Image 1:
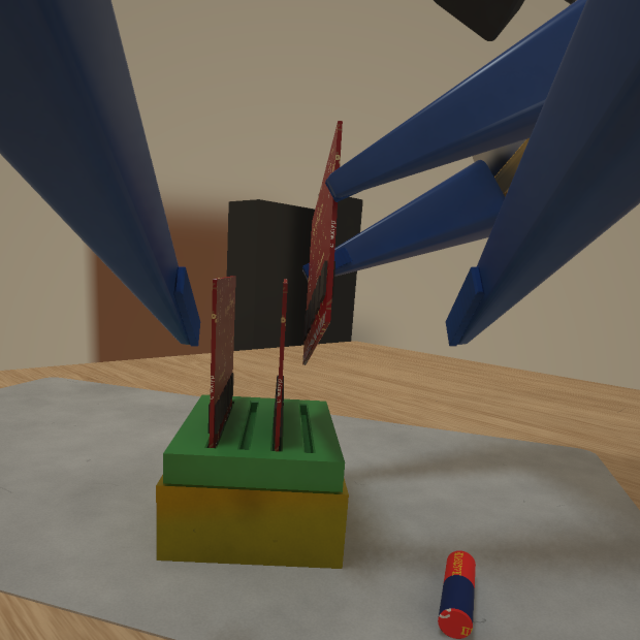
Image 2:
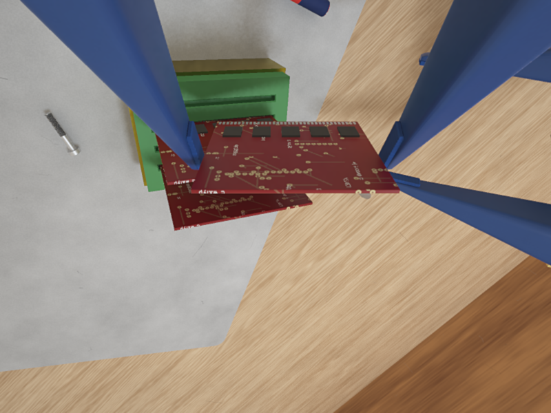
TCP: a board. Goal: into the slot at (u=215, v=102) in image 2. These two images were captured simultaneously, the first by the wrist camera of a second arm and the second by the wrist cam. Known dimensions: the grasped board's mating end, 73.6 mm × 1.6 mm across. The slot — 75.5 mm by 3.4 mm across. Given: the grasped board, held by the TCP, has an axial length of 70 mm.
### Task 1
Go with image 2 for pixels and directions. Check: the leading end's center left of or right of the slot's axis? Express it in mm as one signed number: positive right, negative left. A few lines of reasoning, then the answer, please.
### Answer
Leading end at [287, 122], slot at [215, 102]
Gap along the axis ≈ 39.7 mm
Pushed straight in, it lands at [261, 99]
Its miss has a component of 46.2 px right
Scale that way ≈ 1.6 px/mm
Offset = 46.2 / 1.6 = 28.9 mm
Answer: 28.9
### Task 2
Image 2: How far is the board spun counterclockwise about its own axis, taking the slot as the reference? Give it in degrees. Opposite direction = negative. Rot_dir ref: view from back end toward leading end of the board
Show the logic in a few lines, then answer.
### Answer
Across its leading end, its midline runs from [220, 122] to [354, 122]
Matched to the slot, that would run from [220, 120] to [353, 125]
So it's rolled about 3° counterclockwise
Answer: 3
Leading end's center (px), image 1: [314, 347]
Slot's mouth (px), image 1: [305, 424]
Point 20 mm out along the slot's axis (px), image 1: [308, 381]
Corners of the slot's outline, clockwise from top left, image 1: [299, 403], [306, 404], [313, 452], [305, 452]
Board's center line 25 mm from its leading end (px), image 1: [318, 285]
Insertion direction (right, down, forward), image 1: [-0.06, 0.97, 0.24]
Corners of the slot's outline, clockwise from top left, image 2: [148, 104], [275, 95], [274, 101], [149, 110]
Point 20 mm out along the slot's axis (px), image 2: [224, 113]
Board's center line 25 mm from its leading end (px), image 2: [289, 141]
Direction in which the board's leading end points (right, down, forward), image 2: [0.00, -0.55, 0.84]
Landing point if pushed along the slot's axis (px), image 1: [307, 445]
